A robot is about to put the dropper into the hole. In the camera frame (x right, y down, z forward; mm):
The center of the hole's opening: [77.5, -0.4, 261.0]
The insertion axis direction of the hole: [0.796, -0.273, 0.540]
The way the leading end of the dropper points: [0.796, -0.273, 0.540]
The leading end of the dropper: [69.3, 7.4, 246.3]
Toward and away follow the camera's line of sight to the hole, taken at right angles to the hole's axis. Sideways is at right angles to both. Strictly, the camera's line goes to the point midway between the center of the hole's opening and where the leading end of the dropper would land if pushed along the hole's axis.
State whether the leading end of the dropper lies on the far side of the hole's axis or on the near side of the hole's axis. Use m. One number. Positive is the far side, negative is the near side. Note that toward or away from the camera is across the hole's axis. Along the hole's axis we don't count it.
-0.006
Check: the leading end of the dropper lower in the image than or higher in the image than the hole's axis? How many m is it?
0.006 m lower
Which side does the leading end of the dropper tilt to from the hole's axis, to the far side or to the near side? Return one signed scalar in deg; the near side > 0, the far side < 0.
0
